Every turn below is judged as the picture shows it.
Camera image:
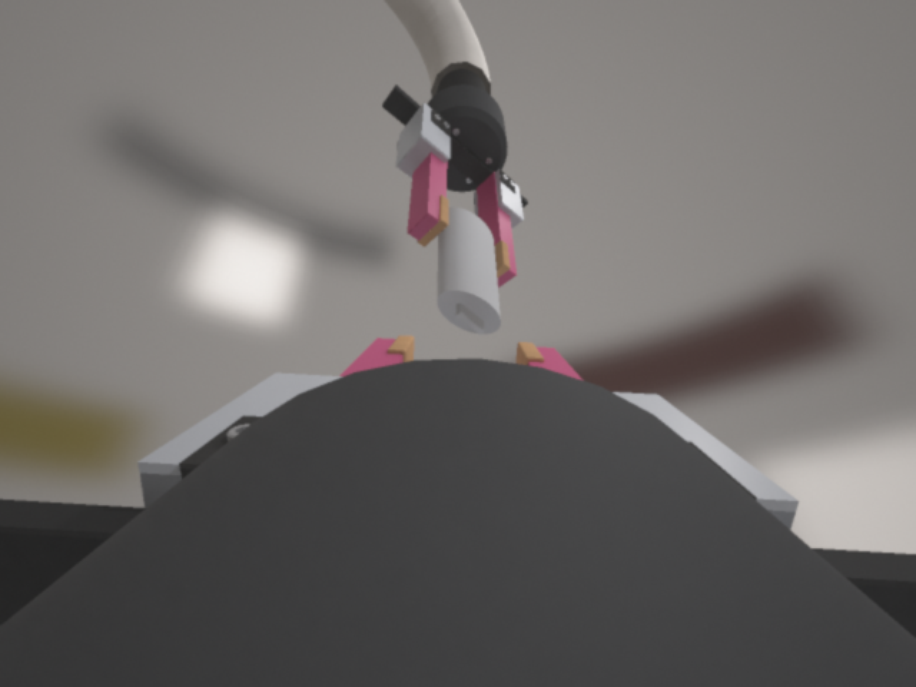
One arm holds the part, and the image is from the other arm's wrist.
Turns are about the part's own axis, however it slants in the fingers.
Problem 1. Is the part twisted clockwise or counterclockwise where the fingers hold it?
clockwise
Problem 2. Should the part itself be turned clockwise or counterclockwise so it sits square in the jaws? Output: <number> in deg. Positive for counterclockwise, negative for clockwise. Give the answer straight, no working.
10
